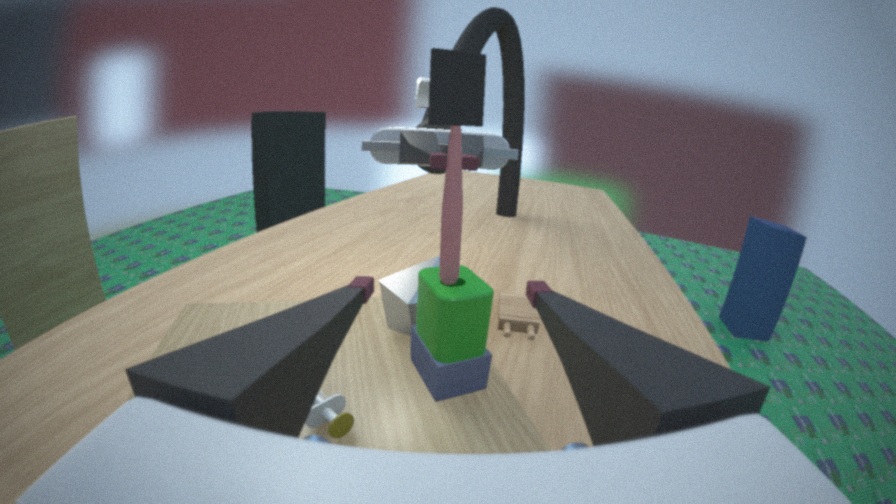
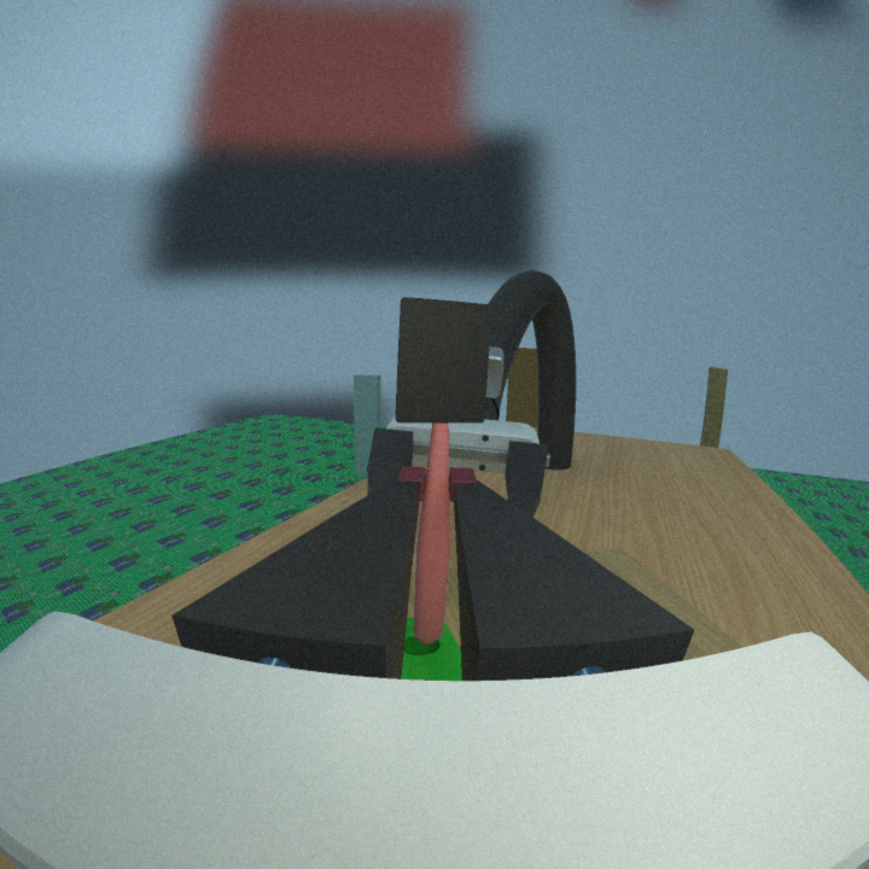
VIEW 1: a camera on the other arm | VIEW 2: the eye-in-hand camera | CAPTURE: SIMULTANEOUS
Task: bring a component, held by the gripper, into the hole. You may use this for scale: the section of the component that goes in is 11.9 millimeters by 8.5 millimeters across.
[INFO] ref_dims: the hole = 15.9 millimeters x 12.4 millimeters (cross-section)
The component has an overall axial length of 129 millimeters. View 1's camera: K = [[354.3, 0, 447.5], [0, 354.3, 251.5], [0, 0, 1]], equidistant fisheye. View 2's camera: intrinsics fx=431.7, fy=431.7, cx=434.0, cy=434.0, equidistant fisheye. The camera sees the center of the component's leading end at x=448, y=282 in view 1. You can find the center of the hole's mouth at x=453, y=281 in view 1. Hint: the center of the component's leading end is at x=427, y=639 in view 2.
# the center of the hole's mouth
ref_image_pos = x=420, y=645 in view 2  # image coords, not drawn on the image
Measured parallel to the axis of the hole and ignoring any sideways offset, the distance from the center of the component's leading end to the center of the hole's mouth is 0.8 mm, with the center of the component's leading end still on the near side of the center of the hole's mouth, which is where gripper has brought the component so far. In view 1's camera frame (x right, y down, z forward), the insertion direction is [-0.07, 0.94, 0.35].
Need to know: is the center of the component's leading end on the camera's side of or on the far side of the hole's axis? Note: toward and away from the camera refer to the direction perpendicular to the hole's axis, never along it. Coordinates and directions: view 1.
camera's side
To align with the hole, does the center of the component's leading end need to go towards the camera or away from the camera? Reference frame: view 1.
away
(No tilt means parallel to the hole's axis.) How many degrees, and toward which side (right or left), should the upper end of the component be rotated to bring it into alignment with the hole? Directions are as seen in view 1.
2° to the right
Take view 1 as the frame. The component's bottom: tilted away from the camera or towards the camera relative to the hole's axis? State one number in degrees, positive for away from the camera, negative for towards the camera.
1
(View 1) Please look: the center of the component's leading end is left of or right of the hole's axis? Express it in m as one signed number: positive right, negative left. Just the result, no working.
-0.002
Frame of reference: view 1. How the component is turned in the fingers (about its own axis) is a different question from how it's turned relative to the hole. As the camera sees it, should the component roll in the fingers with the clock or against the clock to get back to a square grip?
with the clock
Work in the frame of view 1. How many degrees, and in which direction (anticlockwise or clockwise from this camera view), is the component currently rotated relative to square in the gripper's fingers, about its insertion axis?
16°, anticlockwise
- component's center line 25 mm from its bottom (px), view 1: x=450, y=242
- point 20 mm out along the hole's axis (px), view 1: x=455, y=250
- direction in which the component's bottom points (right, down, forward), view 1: [-0.04, 0.93, 0.36]
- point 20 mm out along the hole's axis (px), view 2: x=420, y=605
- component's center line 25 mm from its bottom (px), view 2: x=430, y=589
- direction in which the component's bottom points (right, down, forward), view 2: [-0.05, 0.98, 0.21]
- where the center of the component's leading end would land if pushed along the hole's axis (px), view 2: x=427, y=641
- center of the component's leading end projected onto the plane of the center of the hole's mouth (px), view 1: x=448, y=283
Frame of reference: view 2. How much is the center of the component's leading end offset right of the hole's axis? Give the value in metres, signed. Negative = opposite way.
0.003
